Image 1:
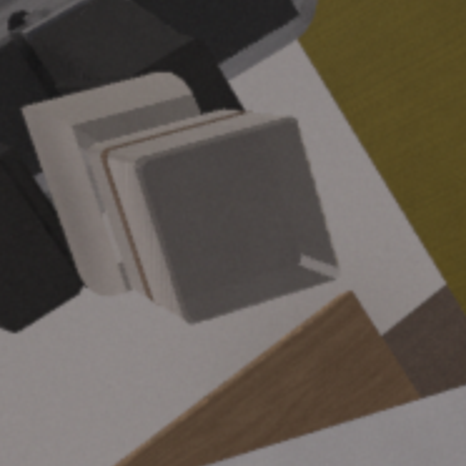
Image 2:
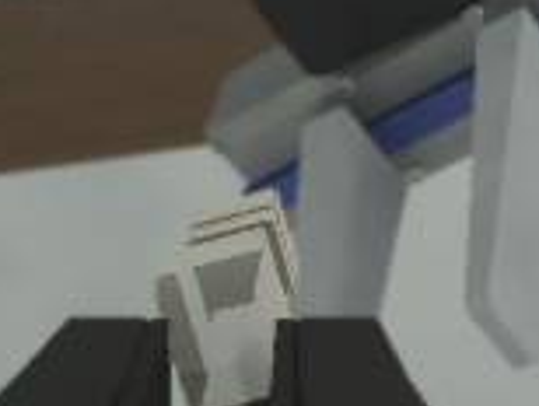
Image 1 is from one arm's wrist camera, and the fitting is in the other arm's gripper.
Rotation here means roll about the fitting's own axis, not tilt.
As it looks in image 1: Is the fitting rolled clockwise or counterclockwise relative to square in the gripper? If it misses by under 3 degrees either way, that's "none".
clockwise

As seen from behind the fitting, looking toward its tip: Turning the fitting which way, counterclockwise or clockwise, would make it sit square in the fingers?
clockwise

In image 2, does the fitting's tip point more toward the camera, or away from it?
away

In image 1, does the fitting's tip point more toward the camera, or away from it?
toward
